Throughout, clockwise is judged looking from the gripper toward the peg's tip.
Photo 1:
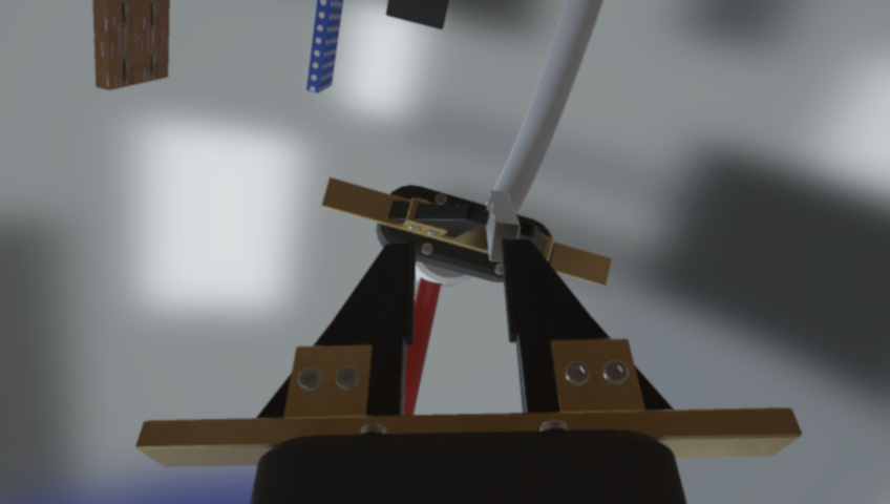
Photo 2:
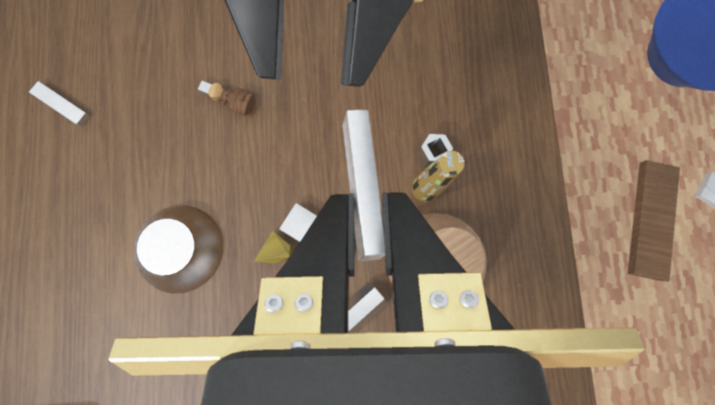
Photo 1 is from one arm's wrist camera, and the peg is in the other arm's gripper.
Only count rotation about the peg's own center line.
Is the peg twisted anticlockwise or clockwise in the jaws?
Clockwise

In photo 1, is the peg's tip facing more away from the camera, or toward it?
Toward
